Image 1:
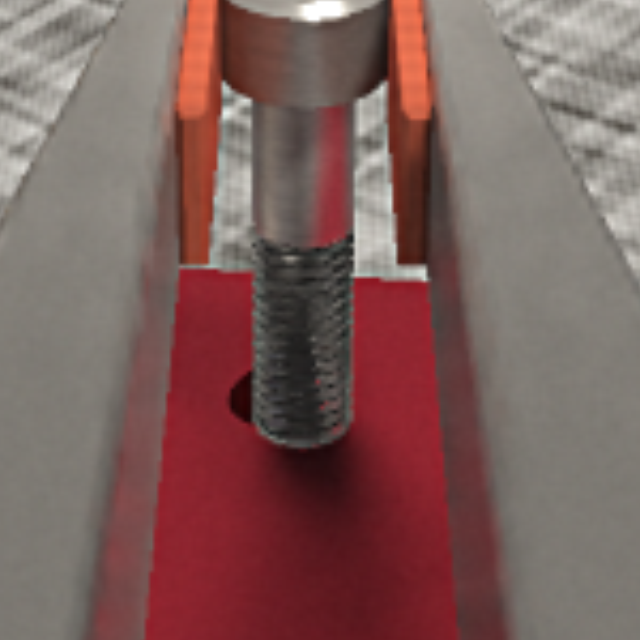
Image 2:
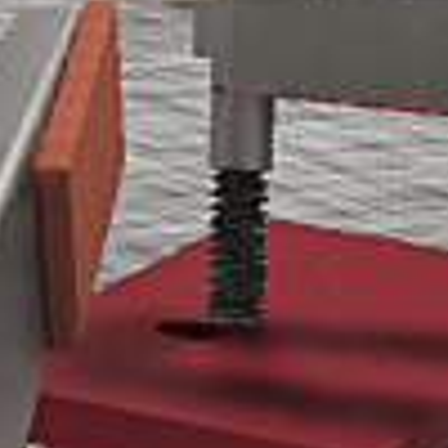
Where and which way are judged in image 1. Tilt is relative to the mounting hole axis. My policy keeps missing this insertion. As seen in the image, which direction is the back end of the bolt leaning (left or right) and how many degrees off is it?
Right, 11 degrees
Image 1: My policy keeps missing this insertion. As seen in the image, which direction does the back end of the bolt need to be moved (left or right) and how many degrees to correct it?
Left, 11 degrees
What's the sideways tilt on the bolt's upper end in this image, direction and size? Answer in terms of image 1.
Right, 11°
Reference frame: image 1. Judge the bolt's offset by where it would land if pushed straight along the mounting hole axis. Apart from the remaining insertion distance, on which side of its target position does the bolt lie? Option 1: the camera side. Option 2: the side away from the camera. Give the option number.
1
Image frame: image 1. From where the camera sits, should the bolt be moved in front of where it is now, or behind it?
behind
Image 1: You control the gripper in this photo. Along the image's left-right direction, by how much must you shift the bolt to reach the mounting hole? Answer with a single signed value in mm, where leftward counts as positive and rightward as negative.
+1.5 mm
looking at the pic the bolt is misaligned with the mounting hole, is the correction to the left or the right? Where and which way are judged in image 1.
to the left
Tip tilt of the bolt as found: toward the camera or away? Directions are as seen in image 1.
As found, the tip is tilted 3° toward the camera.
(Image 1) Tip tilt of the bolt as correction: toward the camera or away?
As correction, the tip should be tilted 3° away from the camera.
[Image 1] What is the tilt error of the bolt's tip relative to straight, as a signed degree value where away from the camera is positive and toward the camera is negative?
-3°
